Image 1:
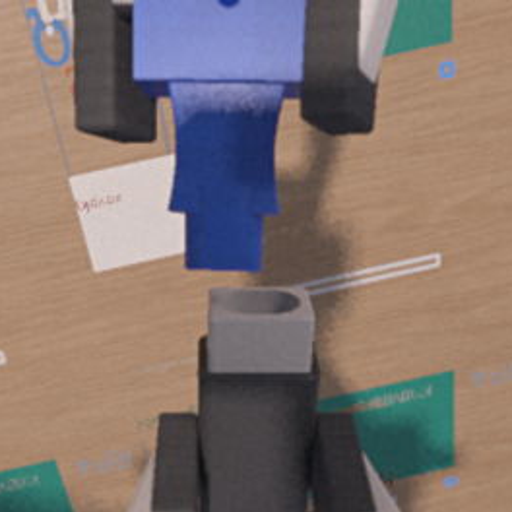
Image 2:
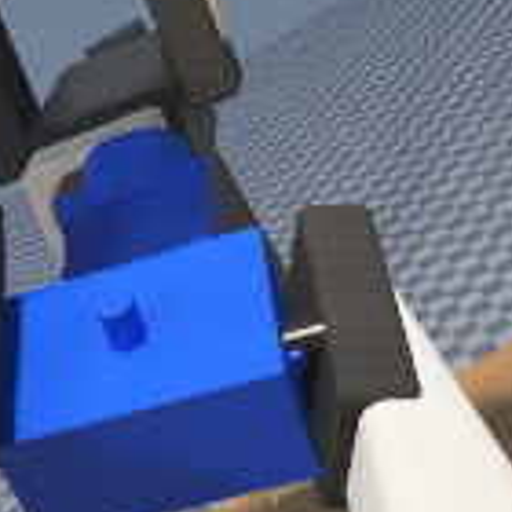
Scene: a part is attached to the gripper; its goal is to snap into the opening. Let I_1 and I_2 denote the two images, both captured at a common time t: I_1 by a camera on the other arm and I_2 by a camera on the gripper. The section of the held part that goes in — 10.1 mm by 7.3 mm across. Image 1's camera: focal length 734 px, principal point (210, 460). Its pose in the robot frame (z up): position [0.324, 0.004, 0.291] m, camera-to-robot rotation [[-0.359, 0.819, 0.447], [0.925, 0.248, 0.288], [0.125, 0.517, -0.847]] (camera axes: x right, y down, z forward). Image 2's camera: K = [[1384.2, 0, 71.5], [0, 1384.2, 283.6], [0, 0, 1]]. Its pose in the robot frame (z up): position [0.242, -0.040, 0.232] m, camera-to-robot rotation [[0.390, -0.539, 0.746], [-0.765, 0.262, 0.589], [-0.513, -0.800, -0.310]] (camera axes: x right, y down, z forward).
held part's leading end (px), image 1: (222, 270)
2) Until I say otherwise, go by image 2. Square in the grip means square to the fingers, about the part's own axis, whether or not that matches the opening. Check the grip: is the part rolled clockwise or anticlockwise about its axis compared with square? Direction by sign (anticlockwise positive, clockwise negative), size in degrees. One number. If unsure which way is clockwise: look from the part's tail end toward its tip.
21
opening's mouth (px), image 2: (108, 203)
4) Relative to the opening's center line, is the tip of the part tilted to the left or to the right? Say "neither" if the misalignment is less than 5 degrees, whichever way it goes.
left
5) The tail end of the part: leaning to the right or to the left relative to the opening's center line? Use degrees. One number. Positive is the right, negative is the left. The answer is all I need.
10
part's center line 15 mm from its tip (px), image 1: (226, 145)
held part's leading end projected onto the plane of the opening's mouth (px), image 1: (222, 313)
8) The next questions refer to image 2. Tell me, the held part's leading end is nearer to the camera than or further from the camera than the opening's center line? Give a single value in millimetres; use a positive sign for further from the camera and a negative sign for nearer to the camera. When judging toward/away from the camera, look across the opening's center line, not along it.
-6.4
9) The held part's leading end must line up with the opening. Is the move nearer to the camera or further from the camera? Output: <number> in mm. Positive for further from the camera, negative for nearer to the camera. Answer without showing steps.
6.4
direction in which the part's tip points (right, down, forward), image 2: [0.00, -0.63, 0.78]
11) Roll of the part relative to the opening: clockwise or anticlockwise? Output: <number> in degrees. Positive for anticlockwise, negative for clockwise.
-4
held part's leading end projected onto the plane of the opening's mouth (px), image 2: (141, 145)
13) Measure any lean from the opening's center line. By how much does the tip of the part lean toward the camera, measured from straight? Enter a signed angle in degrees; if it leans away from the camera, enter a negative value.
16°
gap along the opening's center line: 5.9 mm
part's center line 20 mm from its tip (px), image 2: (146, 302)
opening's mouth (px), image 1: (259, 301)
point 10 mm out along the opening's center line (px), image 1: (262, 229)
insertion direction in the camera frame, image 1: [0.00, 0.82, 0.57]
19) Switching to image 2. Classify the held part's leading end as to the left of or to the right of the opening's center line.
right
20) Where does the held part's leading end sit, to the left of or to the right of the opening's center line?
right
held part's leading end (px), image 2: (137, 162)
